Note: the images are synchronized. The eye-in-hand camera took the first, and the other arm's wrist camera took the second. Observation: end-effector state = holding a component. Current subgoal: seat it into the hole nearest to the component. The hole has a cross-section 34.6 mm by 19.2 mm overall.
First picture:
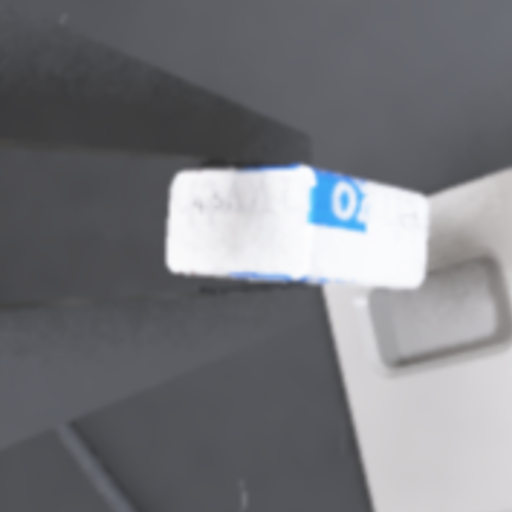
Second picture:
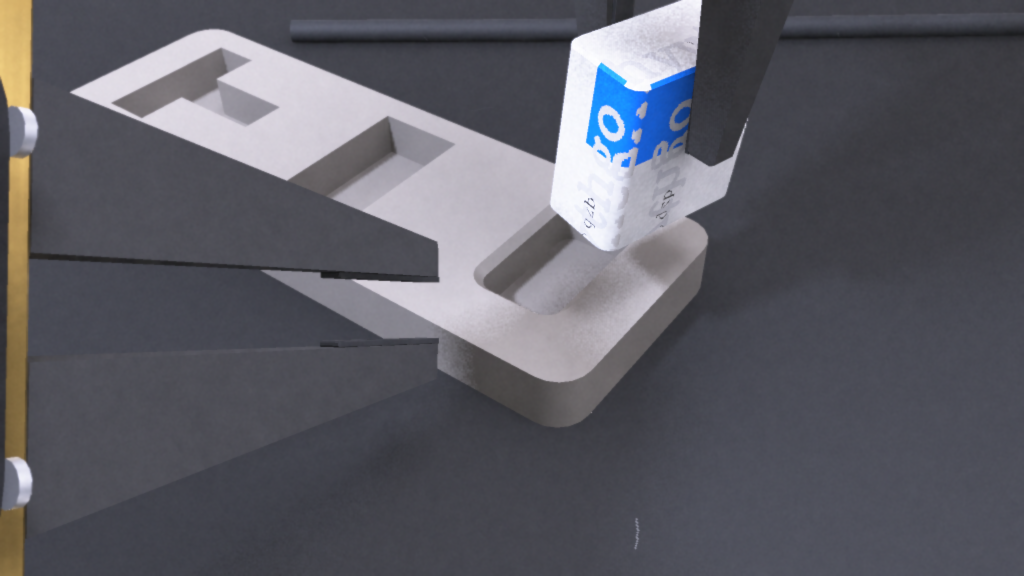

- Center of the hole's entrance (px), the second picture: (560, 251)
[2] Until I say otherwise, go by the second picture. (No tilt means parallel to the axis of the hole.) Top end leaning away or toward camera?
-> toward
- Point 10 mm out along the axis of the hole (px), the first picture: (408, 318)
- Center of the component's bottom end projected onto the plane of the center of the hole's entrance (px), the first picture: (410, 239)
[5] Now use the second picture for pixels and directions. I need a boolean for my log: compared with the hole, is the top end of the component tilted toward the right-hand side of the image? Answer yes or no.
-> yes
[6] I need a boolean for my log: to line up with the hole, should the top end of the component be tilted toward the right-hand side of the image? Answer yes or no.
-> no
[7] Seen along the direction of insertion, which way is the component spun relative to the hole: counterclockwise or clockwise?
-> It's spun clockwise.
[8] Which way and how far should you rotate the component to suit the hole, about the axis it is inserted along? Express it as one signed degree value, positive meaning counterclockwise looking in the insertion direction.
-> +16°
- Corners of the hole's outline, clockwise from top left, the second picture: (476, 276), (567, 197), (639, 227), (551, 313)
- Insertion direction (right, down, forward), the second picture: [0.00, 0.75, 0.67]
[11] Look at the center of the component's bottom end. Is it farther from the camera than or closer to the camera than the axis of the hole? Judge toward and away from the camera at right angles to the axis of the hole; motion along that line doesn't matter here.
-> Closer
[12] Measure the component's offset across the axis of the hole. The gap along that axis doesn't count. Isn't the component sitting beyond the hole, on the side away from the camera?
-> No
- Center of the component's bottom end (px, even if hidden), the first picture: (356, 240)
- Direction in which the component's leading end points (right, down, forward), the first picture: [0.56, 0.11, 0.82]
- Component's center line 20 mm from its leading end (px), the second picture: (657, 113)
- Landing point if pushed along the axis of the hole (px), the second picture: (630, 279)
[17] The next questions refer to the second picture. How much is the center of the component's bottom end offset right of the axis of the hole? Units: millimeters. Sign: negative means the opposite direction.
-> 15
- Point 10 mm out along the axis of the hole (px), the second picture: (561, 214)
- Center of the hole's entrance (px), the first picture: (432, 315)
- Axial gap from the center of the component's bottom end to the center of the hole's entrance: 21 mm
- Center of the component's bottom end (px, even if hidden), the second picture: (639, 199)
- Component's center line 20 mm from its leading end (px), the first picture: (292, 230)
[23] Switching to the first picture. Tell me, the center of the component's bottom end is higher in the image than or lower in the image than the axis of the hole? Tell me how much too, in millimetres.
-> 17 mm higher
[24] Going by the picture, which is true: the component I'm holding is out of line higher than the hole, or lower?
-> higher
